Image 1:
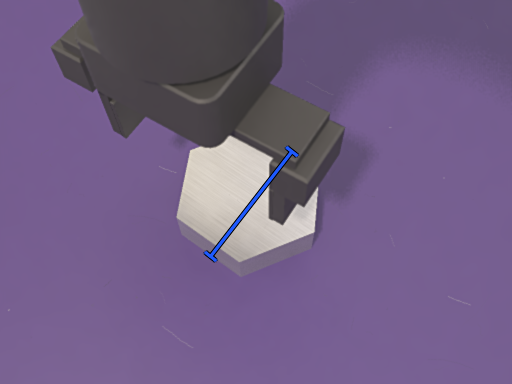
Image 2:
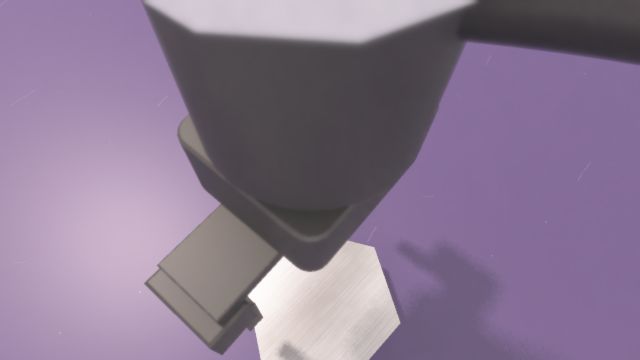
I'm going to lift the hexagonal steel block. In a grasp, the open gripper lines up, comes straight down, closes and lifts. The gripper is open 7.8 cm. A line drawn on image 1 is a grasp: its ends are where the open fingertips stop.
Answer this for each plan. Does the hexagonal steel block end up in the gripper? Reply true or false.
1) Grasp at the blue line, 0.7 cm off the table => true
